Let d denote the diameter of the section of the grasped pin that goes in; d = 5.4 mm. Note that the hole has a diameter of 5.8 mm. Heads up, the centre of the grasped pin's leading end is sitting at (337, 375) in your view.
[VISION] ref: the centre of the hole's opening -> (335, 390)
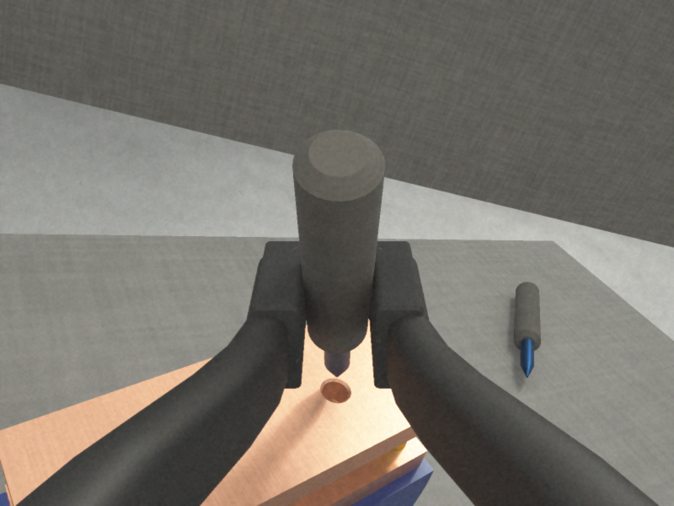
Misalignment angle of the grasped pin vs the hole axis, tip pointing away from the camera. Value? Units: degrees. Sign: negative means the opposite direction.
+23
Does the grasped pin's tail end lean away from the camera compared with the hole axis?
No
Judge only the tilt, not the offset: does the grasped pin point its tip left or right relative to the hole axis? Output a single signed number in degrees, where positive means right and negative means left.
+6
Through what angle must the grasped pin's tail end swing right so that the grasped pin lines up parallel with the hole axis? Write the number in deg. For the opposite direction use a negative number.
+6
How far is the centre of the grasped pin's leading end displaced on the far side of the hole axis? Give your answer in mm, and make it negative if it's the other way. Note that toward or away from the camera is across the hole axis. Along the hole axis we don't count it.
+3
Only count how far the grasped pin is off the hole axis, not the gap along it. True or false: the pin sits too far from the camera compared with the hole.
True
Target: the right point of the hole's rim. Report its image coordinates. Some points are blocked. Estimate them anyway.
(348, 394)
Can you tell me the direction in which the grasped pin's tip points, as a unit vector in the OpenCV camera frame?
[0.00, 0.53, 0.85]
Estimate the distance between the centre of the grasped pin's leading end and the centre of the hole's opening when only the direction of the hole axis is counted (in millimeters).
1 mm
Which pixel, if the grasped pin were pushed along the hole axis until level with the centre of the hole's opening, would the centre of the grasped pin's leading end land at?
(336, 378)
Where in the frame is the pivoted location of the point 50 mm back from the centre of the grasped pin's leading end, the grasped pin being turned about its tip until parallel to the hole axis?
(395, 180)
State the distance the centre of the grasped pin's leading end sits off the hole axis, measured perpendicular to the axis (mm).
3 mm
